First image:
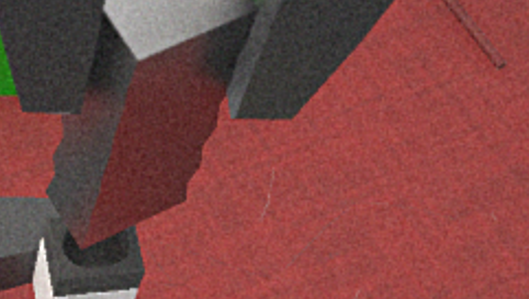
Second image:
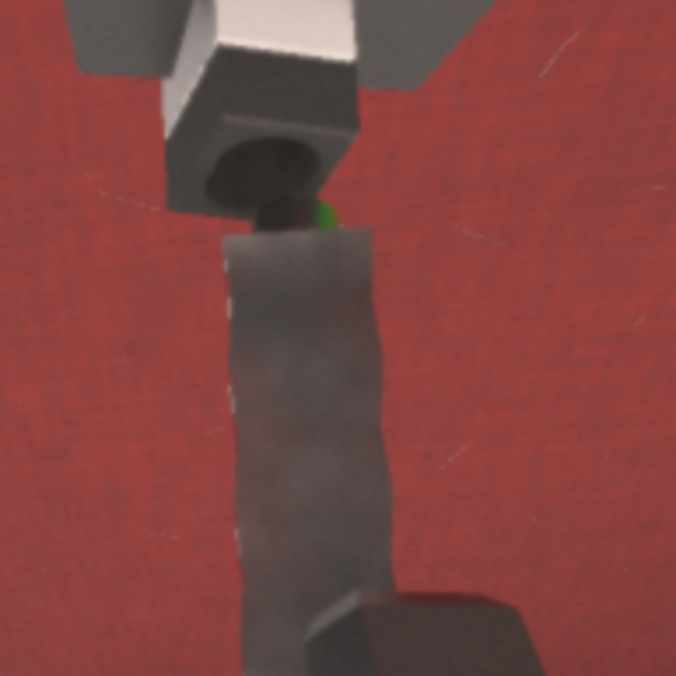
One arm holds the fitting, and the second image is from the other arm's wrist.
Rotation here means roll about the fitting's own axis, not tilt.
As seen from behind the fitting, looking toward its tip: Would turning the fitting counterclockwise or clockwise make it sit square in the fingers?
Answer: Clockwise
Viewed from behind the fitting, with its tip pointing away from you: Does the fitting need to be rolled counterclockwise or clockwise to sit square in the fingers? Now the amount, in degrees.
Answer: Clockwise, 28°
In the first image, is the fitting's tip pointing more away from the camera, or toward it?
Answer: Away
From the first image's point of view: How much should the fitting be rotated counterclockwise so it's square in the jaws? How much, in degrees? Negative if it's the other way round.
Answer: -28
